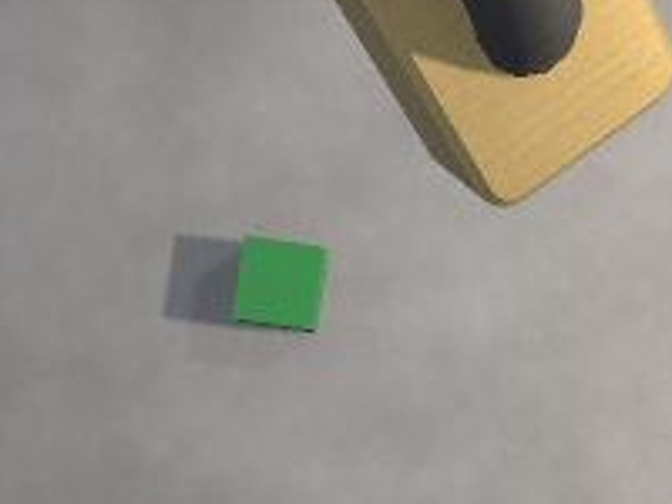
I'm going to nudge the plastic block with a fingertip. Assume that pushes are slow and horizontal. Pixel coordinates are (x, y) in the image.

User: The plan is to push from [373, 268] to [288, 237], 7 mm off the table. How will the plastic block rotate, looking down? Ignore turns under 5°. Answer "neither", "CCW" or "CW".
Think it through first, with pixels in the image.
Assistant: In the image, it goes mostly left.
The center of mass is at [281, 285].
The push's line passes above the center of mass.
Pushing left, above the center of mass, turns it counterclockwise.
Answer: CCW
